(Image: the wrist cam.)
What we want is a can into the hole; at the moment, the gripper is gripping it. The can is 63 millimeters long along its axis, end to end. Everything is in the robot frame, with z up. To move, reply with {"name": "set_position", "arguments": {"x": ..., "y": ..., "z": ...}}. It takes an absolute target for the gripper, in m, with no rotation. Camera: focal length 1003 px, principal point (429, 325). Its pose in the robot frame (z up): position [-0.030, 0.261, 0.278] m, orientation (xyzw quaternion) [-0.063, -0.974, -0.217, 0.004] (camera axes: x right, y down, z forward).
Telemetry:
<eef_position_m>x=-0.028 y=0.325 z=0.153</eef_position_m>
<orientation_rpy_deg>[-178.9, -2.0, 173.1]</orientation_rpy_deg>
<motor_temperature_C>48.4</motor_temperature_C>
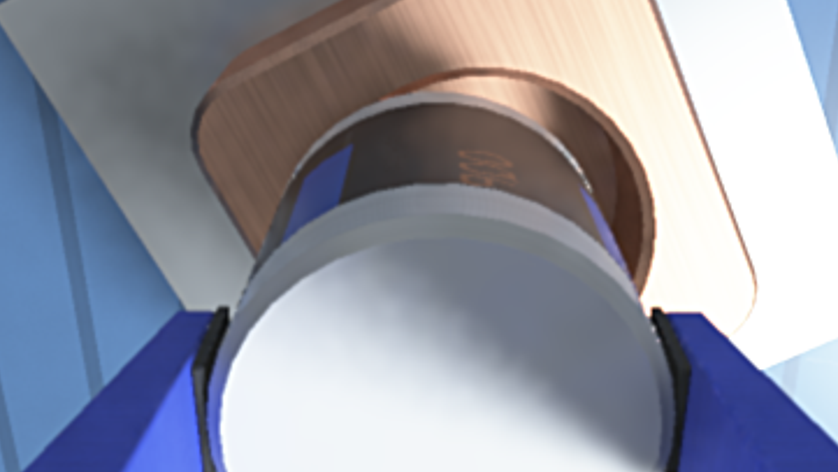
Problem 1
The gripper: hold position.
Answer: {"name": "set_position", "arguments": {"x": -0.028, "y": 0.325, "z": 0.153}}

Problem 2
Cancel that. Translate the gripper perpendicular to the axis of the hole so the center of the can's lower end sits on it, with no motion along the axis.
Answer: {"name": "set_position", "arguments": {"x": -0.036, "y": 0.327, "z": 0.153}}

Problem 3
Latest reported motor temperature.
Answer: 48.4 C
